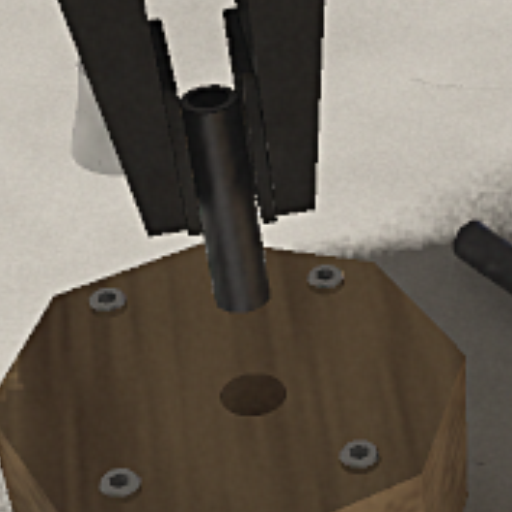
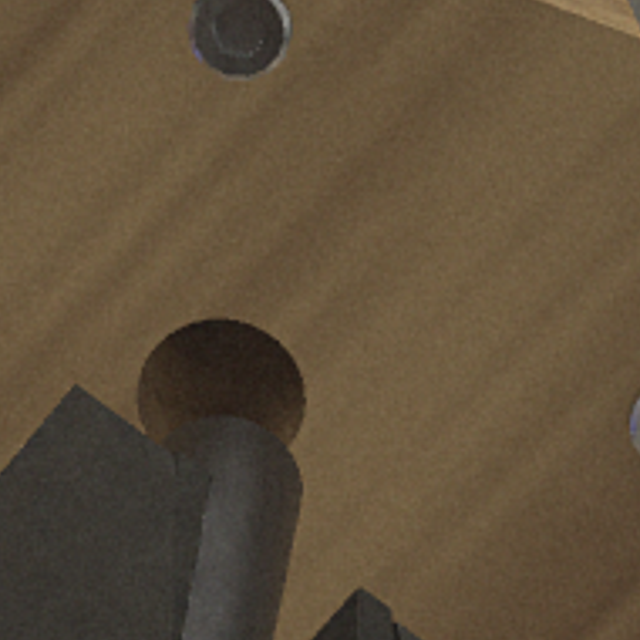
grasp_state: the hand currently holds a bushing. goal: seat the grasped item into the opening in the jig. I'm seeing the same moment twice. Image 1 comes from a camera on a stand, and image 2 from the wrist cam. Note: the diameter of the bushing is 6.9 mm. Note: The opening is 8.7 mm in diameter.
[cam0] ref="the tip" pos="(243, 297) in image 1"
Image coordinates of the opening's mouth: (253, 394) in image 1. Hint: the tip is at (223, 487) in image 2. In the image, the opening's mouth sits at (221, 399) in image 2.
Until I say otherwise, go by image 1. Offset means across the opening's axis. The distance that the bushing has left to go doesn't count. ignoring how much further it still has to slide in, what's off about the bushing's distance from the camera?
it's too close

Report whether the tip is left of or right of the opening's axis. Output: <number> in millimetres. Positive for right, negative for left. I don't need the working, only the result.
0.3

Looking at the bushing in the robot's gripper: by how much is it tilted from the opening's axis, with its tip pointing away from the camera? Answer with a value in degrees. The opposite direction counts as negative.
-5
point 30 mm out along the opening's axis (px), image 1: (228, 200)
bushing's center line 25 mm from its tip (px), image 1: (210, 109)
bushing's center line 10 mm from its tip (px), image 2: (191, 605)
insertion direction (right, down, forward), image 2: [-0.01, -0.26, 0.97]
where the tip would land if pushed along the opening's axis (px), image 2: (257, 354)
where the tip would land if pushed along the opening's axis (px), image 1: (257, 409)

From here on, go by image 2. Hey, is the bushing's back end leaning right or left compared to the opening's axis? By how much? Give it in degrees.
left, 1°
